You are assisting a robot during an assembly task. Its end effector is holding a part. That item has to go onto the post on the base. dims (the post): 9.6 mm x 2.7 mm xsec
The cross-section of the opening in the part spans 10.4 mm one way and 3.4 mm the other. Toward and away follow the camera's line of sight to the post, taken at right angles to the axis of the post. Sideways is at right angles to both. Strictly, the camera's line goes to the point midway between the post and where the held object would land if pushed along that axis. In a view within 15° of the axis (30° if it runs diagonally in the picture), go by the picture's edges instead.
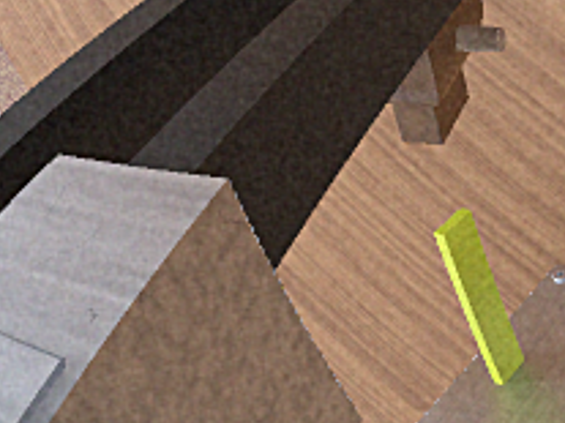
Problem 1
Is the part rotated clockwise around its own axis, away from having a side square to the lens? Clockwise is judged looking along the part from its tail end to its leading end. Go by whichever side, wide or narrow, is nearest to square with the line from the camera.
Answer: yes
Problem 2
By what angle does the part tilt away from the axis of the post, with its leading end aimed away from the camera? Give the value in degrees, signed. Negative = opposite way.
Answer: 7
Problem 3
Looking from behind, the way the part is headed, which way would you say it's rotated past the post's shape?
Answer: Counterclockwise.
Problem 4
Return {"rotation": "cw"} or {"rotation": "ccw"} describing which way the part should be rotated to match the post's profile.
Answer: {"rotation": "cw"}
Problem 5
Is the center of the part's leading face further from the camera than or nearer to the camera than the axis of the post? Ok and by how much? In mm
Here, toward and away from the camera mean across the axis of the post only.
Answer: nearer, 12.5 mm
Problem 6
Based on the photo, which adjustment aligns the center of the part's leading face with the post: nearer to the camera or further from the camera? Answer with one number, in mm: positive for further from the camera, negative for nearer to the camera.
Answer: 12.5
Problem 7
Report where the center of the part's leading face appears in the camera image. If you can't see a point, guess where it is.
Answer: (436,119)
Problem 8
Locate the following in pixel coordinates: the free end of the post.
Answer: (452,221)
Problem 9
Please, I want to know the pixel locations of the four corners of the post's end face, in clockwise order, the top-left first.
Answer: (434,232), (461,207), (470,210), (443,235)
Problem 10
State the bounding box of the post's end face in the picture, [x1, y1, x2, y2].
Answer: [434, 207, 470, 235]
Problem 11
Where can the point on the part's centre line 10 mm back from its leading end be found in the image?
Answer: (424,72)
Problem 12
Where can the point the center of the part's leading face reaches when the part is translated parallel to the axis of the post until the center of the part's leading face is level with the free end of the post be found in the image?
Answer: (478,249)
